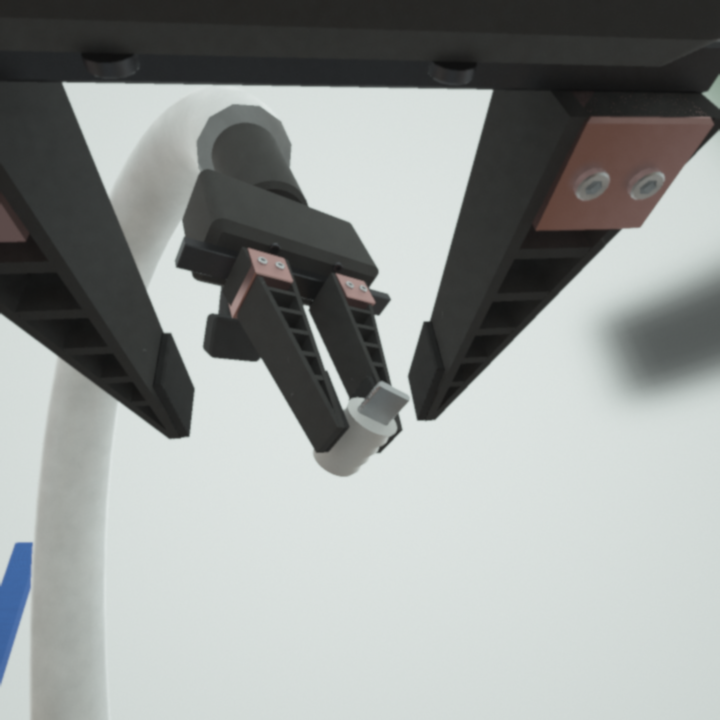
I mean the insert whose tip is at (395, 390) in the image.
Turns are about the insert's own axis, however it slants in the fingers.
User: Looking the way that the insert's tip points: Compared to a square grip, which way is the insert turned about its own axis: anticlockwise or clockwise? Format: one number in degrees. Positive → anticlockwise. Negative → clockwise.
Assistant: 27

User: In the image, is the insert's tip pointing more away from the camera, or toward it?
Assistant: toward
